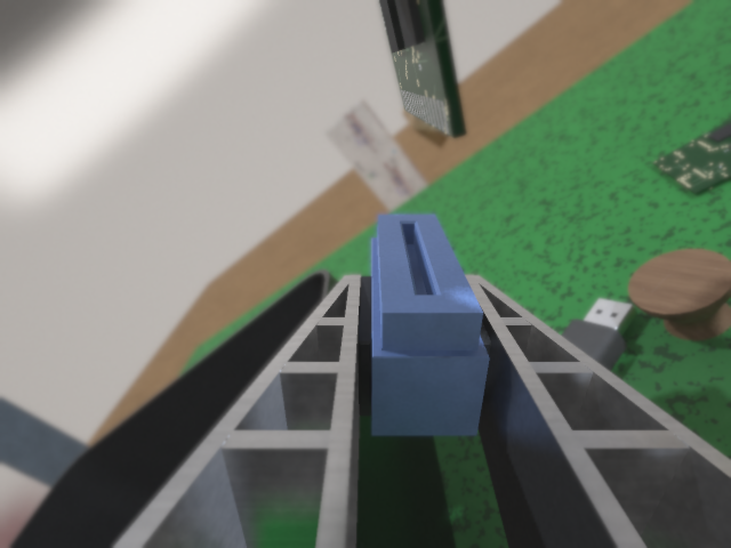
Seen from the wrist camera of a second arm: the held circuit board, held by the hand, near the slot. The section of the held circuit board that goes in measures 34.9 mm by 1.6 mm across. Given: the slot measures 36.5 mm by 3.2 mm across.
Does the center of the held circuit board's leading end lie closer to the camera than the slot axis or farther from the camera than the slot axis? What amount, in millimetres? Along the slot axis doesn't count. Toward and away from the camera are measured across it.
11.4 mm closer
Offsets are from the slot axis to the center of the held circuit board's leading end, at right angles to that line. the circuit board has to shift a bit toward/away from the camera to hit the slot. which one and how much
away, 11.4 mm
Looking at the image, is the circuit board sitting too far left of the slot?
No
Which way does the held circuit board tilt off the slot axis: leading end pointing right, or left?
Right
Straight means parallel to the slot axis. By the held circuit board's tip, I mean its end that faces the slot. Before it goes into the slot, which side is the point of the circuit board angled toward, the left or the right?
It's angled toward the right.
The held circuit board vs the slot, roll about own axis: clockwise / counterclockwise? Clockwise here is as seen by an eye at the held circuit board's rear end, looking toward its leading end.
Counterclockwise
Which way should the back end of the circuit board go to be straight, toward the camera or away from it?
Away from the camera, by 4.6°.
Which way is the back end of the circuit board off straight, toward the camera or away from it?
Toward the camera, by 4.6°.
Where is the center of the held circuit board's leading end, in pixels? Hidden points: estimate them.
(427, 120)
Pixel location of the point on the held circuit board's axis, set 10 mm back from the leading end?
(411, 46)
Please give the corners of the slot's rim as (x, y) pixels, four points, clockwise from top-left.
(401, 221), (414, 221), (437, 293), (417, 293)
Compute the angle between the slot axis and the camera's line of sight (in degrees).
67.5
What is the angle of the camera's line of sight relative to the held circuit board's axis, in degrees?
80.9
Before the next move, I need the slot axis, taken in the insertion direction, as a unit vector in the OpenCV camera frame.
[0.00, 0.90, 0.44]
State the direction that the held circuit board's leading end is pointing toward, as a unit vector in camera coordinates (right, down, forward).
[0.29, 0.84, 0.45]
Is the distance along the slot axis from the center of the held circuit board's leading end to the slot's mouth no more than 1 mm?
No
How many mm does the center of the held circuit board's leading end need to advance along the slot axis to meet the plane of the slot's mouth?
25.8 mm
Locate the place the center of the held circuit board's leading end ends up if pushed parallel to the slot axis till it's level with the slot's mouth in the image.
(418, 274)
